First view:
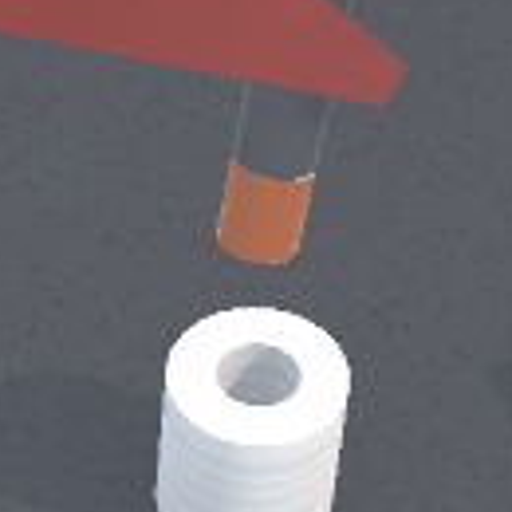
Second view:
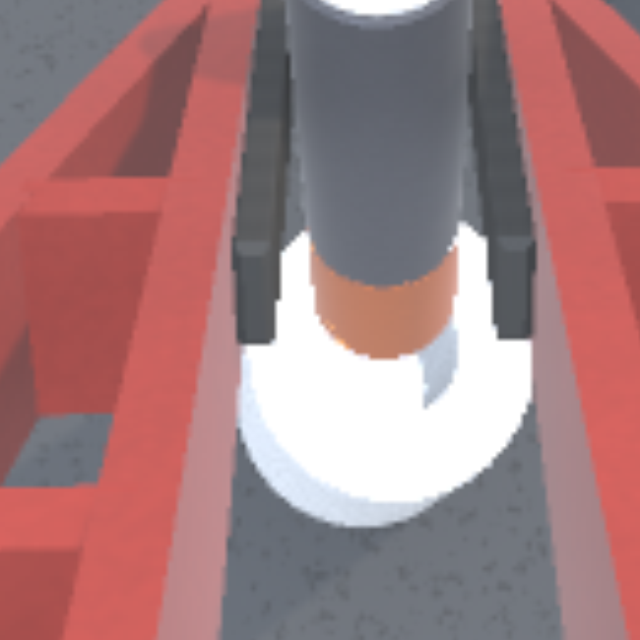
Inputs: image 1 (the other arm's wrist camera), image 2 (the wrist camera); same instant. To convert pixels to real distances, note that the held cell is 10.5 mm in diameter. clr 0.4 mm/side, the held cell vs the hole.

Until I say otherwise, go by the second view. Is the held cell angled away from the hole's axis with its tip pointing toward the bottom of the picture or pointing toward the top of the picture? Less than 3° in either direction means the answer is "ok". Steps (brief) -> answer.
Tip at (384,291)
30 mm back along its center line: (380,76)
If it were straight, that would be at (448,182)
The difference has a component of 108.9 px toward the top of the picture
At about 16.7 px/mm, that's 108.9 / 16.7 = 6.5 mm
Its top leans asin(6.5 / 30) = 13° that way, so its tip points toward the bottom of the picture
Answer: down
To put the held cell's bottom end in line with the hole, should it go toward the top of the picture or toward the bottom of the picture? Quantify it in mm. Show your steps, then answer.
Tip at (384,291), hole at (394,345)
Gap along the axis ≈ 20.5 mm
Pushed straight in, it lands at (354,343)
Its miss has a component of 1.3 px toward the top of the picture
Scale that way ≈ 12.43 px/mm
Offset = 1.3 / 12.43 = 0.1 mm
Answer: down, 0.1 mm
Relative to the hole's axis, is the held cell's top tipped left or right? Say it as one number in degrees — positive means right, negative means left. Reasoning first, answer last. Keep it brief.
Tip at (384,291)
30 mm back along its center line: (380,76)
If it were straight, that would be at (448,182)
The difference has a component of 65.1 px left
At about 16.98 px/mm, that's 65.1 / 16.98 = 3.8 mm
Its top leans asin(3.8 / 30) = 7° that way, so its tip points right
Answer: -7
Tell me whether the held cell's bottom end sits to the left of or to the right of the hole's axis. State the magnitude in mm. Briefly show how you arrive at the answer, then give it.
Tip at (384,291), hole at (394,345)
Gap along the axis ≈ 20.5 mm
Pushed straight in, it lands at (354,343)
Its miss has a component of 39.8 px left
Scale that way ≈ 11.97 px/mm
Offset = 39.8 / 11.97 = 3.3 mm
Answer: left, 3.3 mm
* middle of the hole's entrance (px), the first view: (258,372)
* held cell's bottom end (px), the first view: (256,243)
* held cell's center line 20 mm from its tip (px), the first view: (285,105)
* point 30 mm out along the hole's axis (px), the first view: (278,204)
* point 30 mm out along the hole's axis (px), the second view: (450,265)
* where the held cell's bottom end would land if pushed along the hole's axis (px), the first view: (244,356)
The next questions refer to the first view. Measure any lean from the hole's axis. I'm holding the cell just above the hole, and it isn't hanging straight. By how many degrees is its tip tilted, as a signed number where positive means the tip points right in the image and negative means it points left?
-5°
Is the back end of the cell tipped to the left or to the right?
right
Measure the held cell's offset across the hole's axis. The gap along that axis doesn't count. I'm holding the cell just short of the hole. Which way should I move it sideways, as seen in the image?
Right.
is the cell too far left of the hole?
yes
